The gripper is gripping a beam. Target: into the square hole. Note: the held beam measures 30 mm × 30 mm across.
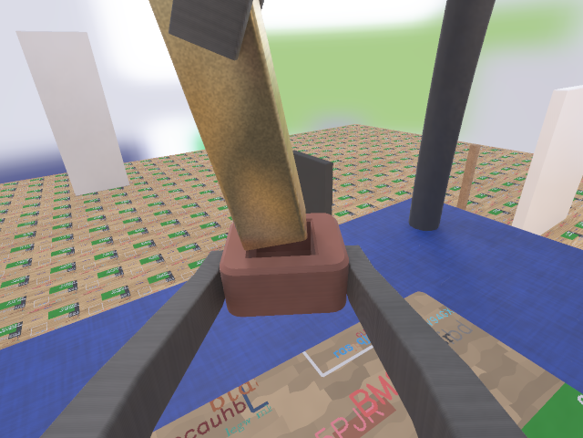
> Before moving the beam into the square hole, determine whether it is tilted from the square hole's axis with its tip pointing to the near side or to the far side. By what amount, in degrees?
Far side, 3°
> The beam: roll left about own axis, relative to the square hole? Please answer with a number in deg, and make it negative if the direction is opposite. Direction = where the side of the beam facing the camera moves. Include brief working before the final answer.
Across its tip, its midline runs from (246,232) to (306,221)
Matched to the square hole, that would run from (246,232) to (306,220)
So it's rolled about 2° left
=> +2
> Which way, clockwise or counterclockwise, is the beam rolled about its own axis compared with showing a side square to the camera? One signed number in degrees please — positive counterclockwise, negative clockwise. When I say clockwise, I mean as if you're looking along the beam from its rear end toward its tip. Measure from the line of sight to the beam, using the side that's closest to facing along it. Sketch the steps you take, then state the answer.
Across its tip, its midline runs from (246,232) to (306,221)
Square to the camera, that would run from (246,235) to (305,218)
So it's rolled about 11° clockwise
=> -11
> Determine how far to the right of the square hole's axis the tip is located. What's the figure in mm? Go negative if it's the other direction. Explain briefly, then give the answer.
Tip at (276,226), square hole at (281,236)
Gap along the axis ≈ 5.6 mm
Pushed straight in, it lands at (276,236)
Its miss has a component of 5.0 px left
Scale that way ≈ 2.01 px/mm
Offset = 5.0 / 2.01 = 2.5 mm
=> -2.5
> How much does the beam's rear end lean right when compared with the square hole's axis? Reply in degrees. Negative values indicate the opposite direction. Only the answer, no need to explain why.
-10
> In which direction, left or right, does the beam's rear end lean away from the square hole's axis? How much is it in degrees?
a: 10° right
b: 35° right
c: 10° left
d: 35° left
c
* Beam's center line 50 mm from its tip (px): (246,126)
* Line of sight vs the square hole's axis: 57°
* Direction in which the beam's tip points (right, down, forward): [0.21, 0.81, 0.54]
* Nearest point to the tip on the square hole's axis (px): (281,226)
